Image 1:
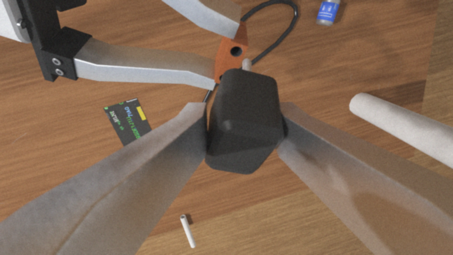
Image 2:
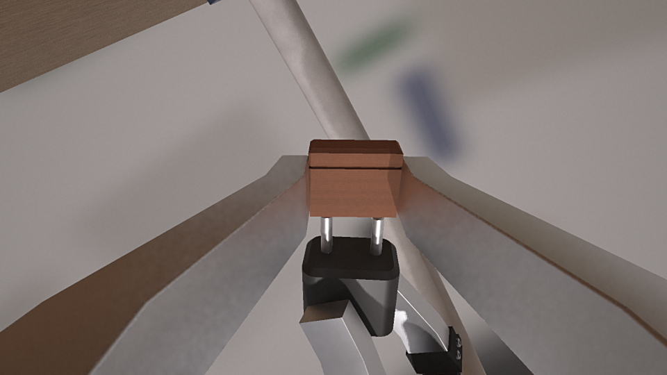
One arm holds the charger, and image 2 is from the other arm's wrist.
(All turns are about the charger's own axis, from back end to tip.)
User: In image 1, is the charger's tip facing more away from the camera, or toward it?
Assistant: away
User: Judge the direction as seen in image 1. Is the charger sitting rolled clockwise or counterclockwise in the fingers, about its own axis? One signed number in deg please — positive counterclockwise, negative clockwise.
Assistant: -16
